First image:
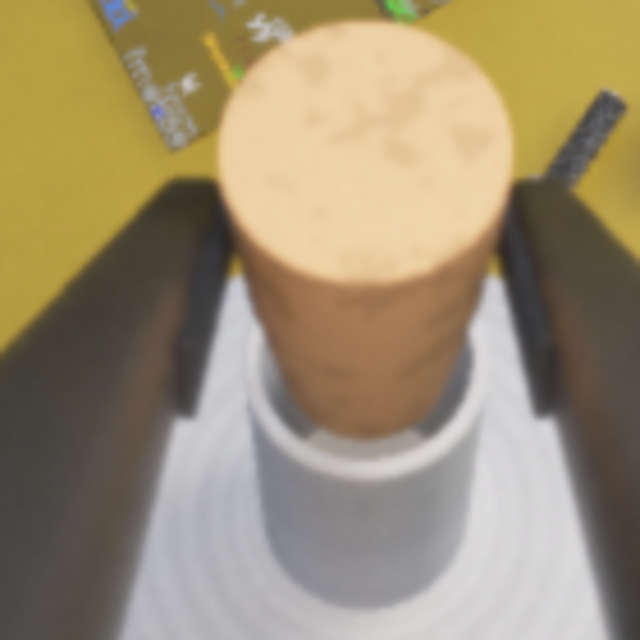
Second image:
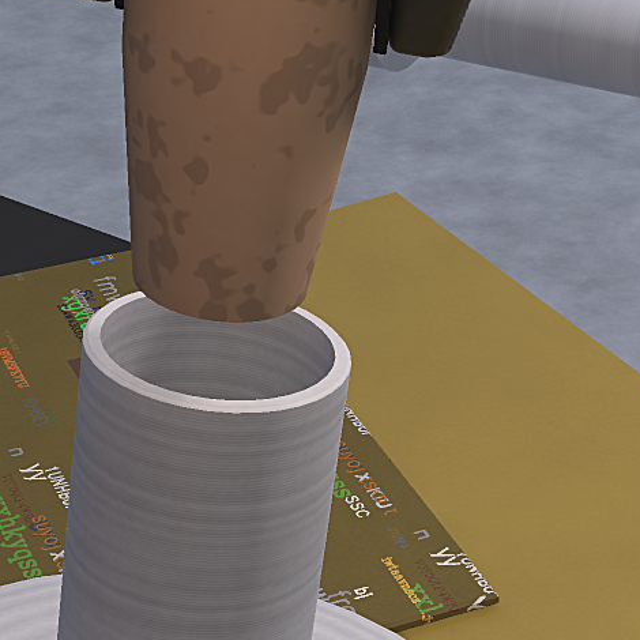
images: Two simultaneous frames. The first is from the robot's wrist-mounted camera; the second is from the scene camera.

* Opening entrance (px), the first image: [366, 357]
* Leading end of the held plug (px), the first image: [365, 361]
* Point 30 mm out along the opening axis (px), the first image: [366, 217]
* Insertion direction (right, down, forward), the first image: [-0.02, 0.53, 0.85]
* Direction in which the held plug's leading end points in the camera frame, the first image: [-0.02, 0.51, 0.86]
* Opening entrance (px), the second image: [219, 343]
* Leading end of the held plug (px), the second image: [220, 280]
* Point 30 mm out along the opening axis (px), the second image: [254, 35]
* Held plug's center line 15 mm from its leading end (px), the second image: [237, 125]
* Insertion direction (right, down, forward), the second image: [-0.18, 0.87, 0.45]
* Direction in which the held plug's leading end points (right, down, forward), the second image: [-0.18, 0.86, 0.48]
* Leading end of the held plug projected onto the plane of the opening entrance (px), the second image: [211, 363]
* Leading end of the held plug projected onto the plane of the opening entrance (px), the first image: [365, 395]
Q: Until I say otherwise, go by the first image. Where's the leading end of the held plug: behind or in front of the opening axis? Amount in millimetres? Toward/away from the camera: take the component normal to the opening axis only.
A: 4 mm in front
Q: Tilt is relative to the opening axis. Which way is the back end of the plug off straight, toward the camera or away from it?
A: Toward the camera, by 2°.
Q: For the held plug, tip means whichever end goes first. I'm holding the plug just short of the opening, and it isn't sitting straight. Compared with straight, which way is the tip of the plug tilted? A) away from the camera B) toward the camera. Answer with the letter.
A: A
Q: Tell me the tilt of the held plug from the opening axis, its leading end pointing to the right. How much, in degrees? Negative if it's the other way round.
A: 0
